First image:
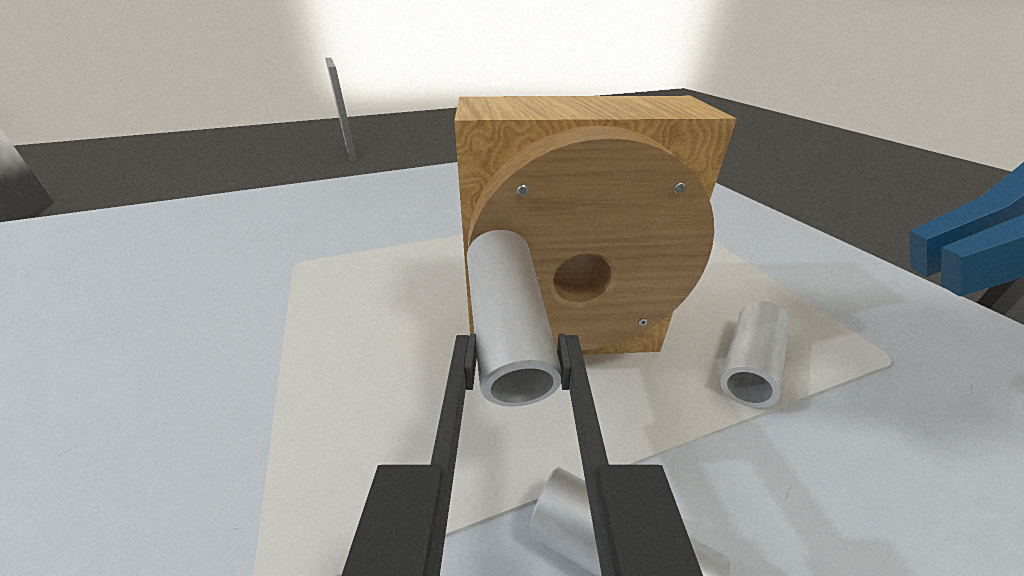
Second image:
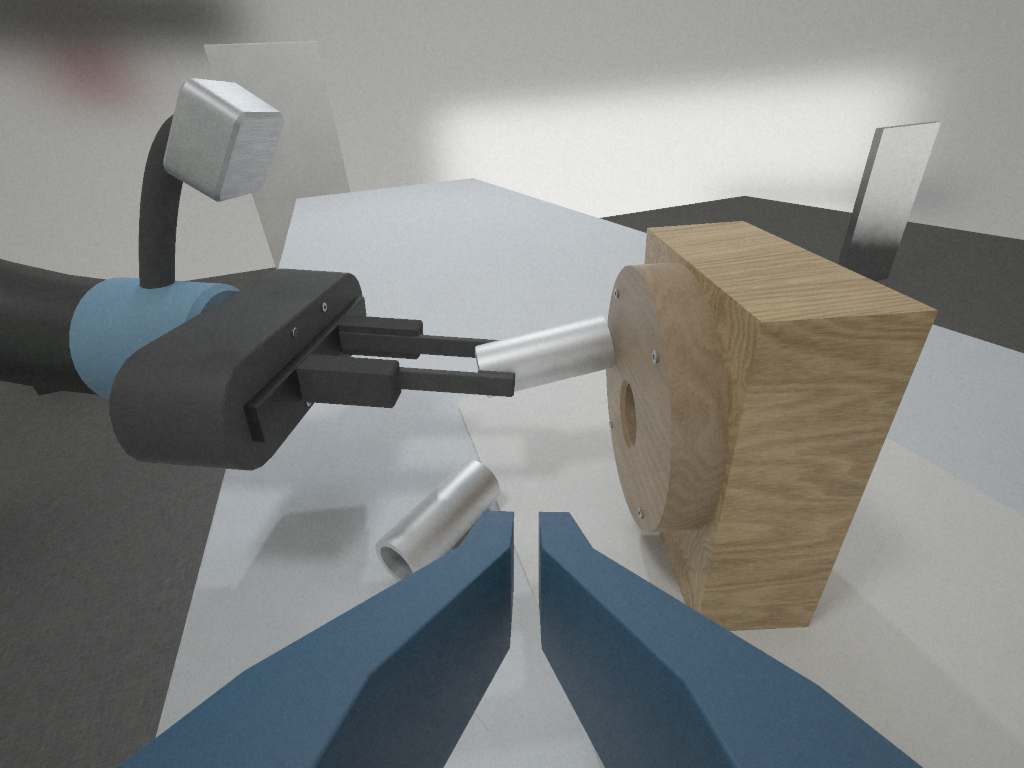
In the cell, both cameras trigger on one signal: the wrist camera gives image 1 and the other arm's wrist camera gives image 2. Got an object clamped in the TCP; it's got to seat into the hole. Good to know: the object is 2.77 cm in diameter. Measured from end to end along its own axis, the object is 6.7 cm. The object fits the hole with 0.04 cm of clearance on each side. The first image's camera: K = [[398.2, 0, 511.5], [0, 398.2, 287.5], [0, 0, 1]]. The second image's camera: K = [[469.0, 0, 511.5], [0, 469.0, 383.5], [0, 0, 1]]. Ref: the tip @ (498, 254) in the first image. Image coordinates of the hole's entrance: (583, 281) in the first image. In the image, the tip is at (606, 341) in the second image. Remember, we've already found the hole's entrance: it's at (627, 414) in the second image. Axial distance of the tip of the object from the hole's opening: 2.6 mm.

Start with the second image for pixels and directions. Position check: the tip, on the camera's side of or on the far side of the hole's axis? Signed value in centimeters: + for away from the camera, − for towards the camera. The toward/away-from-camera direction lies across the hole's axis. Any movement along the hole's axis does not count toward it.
+2.65
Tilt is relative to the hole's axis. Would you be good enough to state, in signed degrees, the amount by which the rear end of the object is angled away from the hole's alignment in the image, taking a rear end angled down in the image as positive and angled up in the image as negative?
+10°
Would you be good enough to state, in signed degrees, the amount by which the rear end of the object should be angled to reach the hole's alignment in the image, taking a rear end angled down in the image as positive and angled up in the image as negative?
-10°
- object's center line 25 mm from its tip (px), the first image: (505, 295)
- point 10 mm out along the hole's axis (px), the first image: (587, 294)
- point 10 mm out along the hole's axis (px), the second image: (605, 415)
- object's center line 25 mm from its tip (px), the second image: (559, 353)
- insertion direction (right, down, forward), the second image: [1.00, -0.06, -0.03]
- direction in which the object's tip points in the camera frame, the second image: [0.97, -0.24, -0.03]
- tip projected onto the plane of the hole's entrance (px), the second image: (611, 341)
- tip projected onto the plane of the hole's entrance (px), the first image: (498, 251)
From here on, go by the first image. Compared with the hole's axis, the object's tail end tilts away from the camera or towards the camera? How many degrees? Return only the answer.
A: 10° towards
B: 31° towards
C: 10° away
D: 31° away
C
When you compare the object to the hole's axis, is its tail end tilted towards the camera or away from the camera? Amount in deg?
10° away
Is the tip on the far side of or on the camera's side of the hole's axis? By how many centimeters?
2.71 cm to the camera's side
